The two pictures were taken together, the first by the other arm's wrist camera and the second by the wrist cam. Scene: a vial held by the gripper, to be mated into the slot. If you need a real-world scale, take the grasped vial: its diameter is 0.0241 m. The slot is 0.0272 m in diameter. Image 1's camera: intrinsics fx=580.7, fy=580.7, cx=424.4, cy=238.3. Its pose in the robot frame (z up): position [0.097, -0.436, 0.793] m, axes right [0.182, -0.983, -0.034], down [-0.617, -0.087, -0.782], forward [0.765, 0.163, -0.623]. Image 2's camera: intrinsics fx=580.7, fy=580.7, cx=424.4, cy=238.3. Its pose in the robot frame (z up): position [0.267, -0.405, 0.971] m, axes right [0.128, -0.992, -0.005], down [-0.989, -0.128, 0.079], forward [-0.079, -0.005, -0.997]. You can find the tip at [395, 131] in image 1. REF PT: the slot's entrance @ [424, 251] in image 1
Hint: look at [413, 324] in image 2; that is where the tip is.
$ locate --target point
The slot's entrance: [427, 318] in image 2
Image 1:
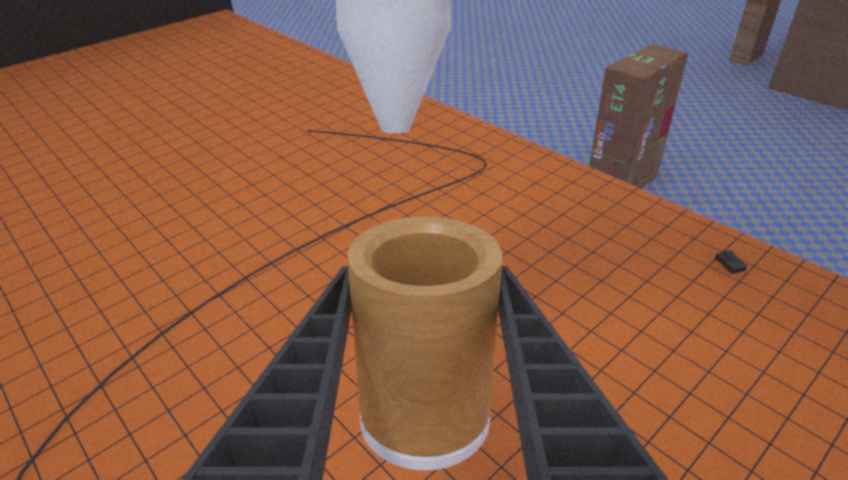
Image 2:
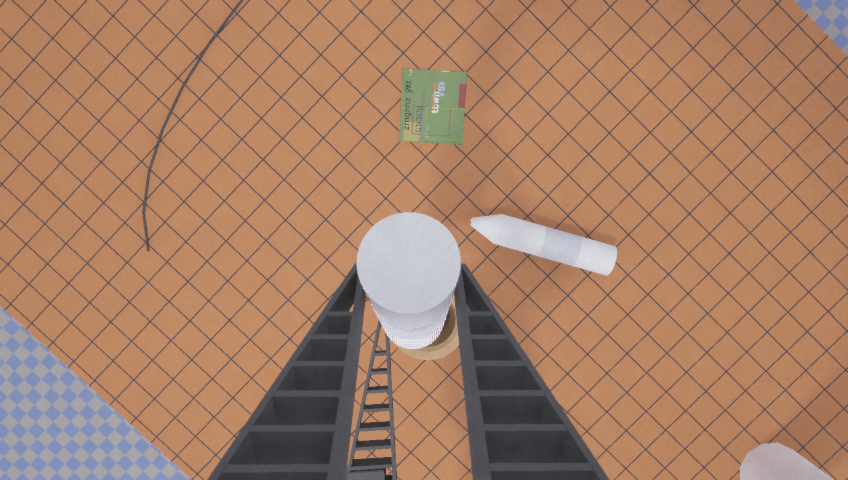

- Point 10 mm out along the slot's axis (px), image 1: [424, 216]
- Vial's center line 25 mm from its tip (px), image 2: [413, 316]
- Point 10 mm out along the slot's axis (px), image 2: [428, 319]
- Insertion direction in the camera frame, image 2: [-0.02, 0.08, 1.00]
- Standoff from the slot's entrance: 31.8 mm
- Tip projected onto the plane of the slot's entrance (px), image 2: [413, 320]
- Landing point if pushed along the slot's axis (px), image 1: [398, 252]
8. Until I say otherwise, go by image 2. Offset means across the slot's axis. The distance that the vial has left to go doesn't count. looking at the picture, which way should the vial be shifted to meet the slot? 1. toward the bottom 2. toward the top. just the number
2
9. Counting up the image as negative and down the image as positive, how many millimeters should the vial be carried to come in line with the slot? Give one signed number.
-0.9 mm
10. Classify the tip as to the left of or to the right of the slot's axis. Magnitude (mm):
Left, 6.6 mm
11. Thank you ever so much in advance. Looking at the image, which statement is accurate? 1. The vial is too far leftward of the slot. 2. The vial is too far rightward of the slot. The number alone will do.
1
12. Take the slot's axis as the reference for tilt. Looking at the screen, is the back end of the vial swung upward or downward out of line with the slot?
upward
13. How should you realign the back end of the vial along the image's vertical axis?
Tilt it down
